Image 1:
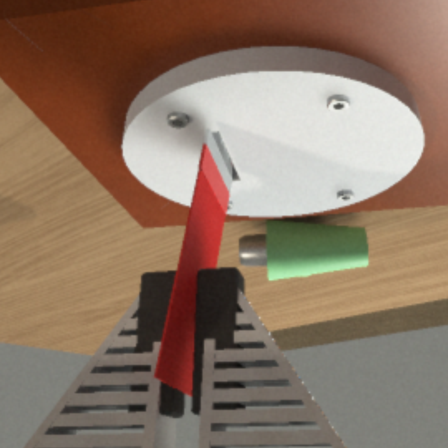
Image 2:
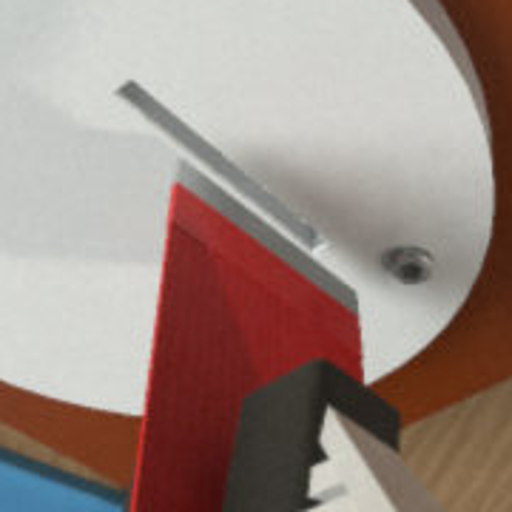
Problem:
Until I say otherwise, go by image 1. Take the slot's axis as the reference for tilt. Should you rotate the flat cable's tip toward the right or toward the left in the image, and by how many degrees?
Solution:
Toward the left, 9°

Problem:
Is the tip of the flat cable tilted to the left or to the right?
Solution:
The tip is tilted to the right.

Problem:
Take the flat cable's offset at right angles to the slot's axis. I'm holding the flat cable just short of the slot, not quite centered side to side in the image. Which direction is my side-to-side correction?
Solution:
Rightward.

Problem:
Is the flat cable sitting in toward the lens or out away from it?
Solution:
in

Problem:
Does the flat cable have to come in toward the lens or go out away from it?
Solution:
out

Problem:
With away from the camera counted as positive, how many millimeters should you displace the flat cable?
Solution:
6 mm
